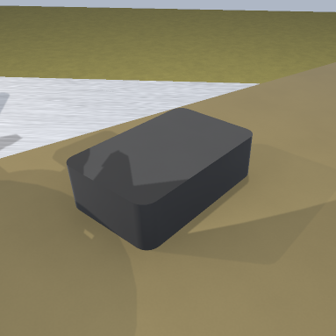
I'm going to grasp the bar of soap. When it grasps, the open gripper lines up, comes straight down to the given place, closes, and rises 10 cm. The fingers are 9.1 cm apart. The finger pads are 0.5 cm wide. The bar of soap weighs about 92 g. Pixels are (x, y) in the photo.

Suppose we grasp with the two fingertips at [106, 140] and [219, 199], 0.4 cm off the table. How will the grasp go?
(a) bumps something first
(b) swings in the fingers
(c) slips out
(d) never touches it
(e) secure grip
e
